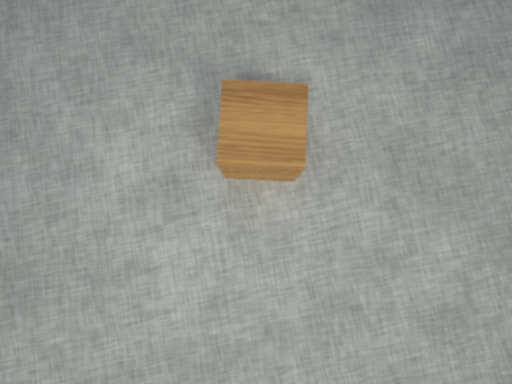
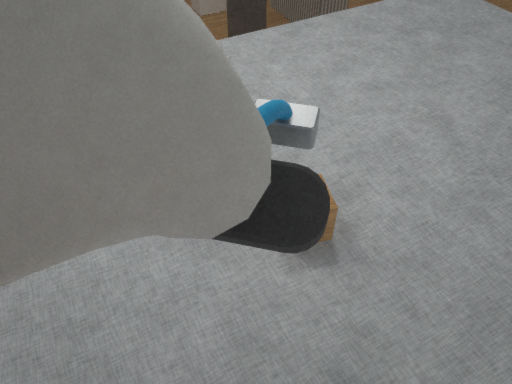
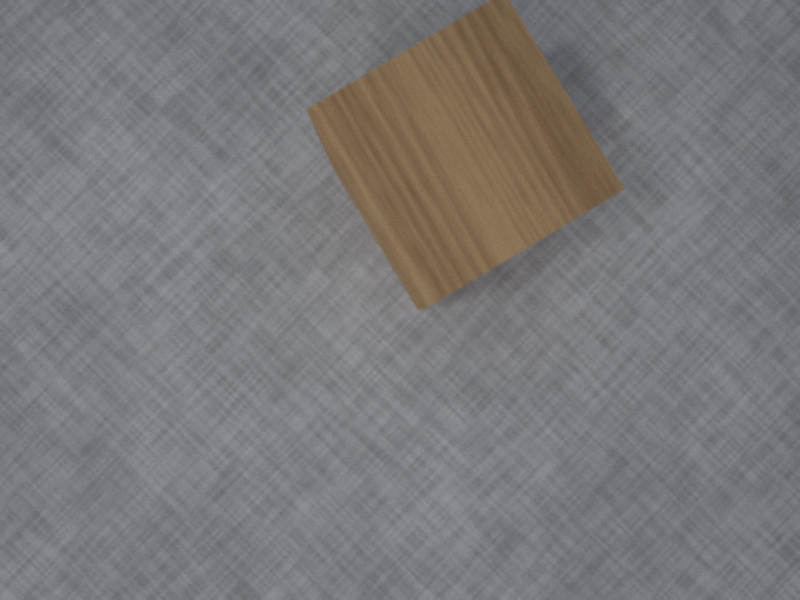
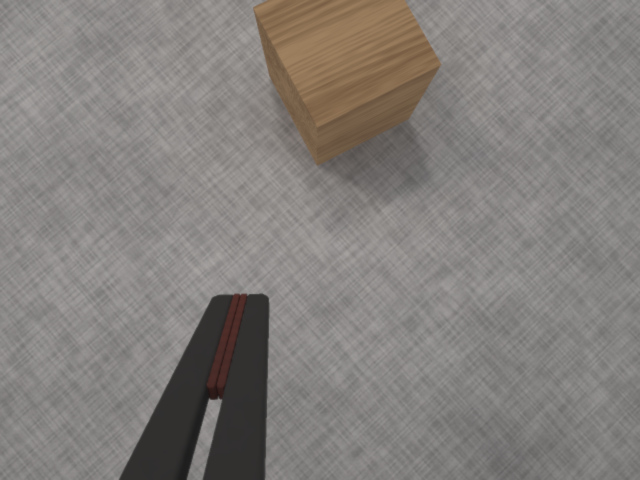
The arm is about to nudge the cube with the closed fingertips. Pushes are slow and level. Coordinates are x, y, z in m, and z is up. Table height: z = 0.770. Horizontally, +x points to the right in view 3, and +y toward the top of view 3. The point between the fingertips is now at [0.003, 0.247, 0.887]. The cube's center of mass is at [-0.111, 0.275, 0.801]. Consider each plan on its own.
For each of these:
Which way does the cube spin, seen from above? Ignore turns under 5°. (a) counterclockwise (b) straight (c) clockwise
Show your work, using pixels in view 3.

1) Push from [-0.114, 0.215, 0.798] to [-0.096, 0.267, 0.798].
Center of mass: [454, 176]
Path: [447, 363] to [501, 203]
Looking along the push, its line passes 0.017 m right of the center of mass.
Pushing on the right turns it counterclockwise.
Answer: a

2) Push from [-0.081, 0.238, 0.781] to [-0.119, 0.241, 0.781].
Center of mass: [454, 176]
Path: [536, 294] to [427, 284]
Looking along the push, its line passes 0.034 m left of the center of mass.
Pushing on the left turns it clockwise.
Answer: c

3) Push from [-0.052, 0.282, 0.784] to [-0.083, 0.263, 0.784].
Center of mass: [454, 176]
Path: [620, 167] to [532, 221]
Looking along the push, its line passes 0.025 m left of the center of mass.
Pushing on the left turns it clockwise.
Answer: c

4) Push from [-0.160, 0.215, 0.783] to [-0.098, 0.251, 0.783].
Center of mass: [454, 176]
Path: [310, 361] to [488, 255]
Looking along the push, its line passes 0.027 m right of the center of mass.
Pushing on the right turns it counterclockwise.
Answer: a

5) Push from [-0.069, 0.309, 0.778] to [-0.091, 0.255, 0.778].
Center of mass: [454, 176]
Path: [566, 97] to [505, 247]
Looking along the push, its line passes 0.026 m left of the center of mass.
Pushing on the left turns it clockwise.
Answer: c

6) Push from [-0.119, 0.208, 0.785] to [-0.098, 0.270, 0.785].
Center of mass: [454, 176]
Path: [428, 380] to [489, 201]
Looking along the push, its line passes 0.014 m right of the center of mass.
Pushing on the right turns it counterclockwise.
Answer: a

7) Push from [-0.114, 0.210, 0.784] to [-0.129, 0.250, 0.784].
Center of mass: [454, 176]
Path: [444, 375] to [399, 258]
Looking along the push, its line passes 0.026 m left of the center of mass.
Pushing on the left turns it clockwise.
Answer: c
